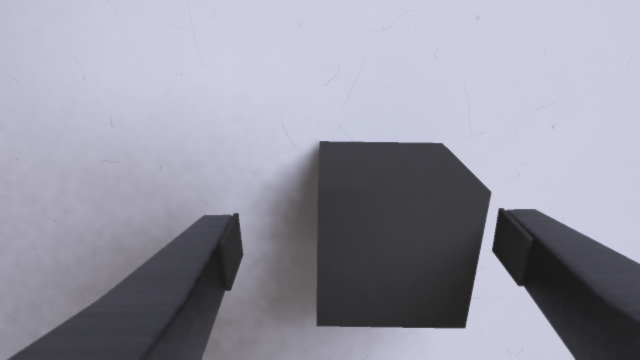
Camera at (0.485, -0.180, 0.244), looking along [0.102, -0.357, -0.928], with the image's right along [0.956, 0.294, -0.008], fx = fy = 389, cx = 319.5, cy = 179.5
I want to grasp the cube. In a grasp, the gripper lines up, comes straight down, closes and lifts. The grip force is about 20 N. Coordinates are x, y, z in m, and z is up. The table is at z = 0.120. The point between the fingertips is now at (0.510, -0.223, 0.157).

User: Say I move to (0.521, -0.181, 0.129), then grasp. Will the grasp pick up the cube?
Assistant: No

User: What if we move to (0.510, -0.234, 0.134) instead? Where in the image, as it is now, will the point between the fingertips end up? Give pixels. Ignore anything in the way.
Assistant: (347, 225)

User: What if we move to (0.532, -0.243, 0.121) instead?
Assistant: (393, 243)

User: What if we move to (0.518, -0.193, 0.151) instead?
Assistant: (436, 121)
